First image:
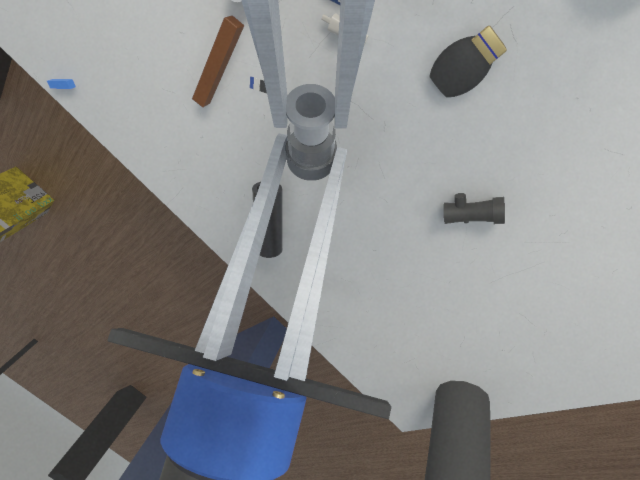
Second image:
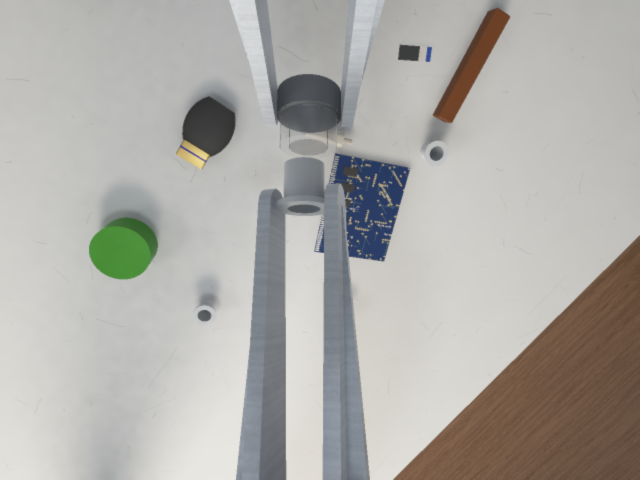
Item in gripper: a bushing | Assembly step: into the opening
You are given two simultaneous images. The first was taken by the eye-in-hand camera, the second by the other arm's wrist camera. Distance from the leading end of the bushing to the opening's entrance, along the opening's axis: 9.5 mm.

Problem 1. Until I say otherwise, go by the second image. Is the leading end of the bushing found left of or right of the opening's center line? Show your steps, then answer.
Leading end at [304, 165], opening at [308, 147]
Gap along the axis ≈ 9.5 mm
Pushed straight in, it lands at [304, 141]
Its miss has a component of 3.8 px left
Scale that way ≈ 2.56 px/mm
Offset = 3.8 / 2.56 = 1.5 mm
Final answer: Left

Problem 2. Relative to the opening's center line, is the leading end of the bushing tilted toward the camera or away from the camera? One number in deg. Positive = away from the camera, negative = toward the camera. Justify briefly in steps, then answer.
If it were straight, the bushing would be seen about 68° from end-on
It's seen about 68° from end-on
Its rear end leans 68 - 68 = 0°
Final answer: 0

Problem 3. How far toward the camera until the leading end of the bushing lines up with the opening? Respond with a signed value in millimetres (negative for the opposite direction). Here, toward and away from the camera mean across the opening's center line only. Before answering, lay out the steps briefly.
The second image: leading end at [304, 165], opening at [308, 147]
The first image: leading end at [311, 130], opening at [311, 132]
Let g be the gap along the axis, d the offset away from the second image's camera, and s the offset to the right in the second image
s ≈ -1.5 mm
In the second image it looks 6.5 mm out along the axis: 0.91 g + 0.41 d = 6.5
In the first image it looks 0.8 mm out along the axis: 0.56 g + 0.79 d + 0.23 s = 0.8
Solving: g = 9.5 mm, d = -5.3 mm
Final answer: -5.3
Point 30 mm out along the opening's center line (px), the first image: [311, 88]
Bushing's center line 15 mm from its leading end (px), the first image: [310, 108]
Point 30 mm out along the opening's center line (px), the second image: [307, 221]
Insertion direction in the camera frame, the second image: [0.01, -0.98, 0.19]
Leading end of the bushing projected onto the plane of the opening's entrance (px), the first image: [311, 142]
